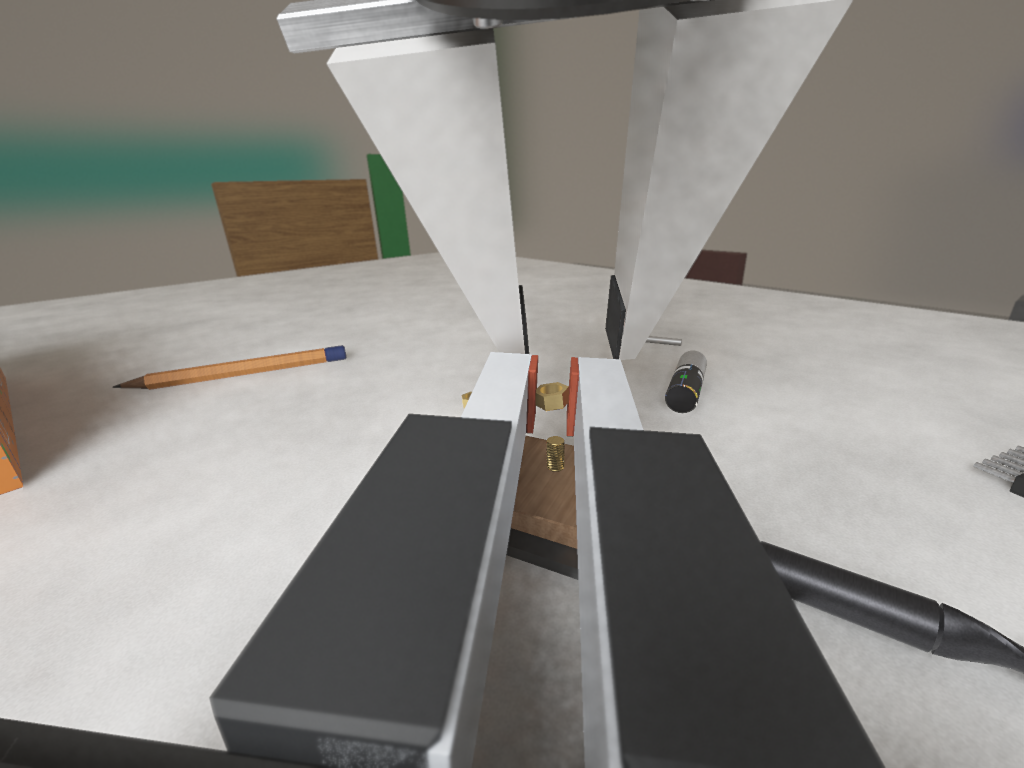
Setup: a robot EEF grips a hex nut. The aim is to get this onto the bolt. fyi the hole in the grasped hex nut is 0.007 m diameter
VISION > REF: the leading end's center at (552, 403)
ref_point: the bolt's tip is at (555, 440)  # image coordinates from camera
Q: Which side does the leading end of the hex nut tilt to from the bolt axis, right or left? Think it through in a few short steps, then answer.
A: Leading end at (552, 403)
10 mm back along its center line: (549, 374)
If it were straight, that would be at (552, 374)
The difference has a component of 3.5 px left
At about 3.29 px/mm, that's 3.5 / 3.29 = 1.1 mm
Its top leans asin(1.1 / 10) = 6° that way, so its leading end points right
Final answer: Right
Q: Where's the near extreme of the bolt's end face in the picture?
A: (555, 444)
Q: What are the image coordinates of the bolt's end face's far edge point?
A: (555, 435)
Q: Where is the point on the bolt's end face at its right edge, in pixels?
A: (564, 440)
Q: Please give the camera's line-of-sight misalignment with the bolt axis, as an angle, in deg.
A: 60
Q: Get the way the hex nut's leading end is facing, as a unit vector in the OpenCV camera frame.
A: [0.15, 0.91, 0.38]
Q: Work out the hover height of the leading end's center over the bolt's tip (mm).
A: 13.3
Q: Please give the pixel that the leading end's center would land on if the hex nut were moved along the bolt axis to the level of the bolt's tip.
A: (553, 440)
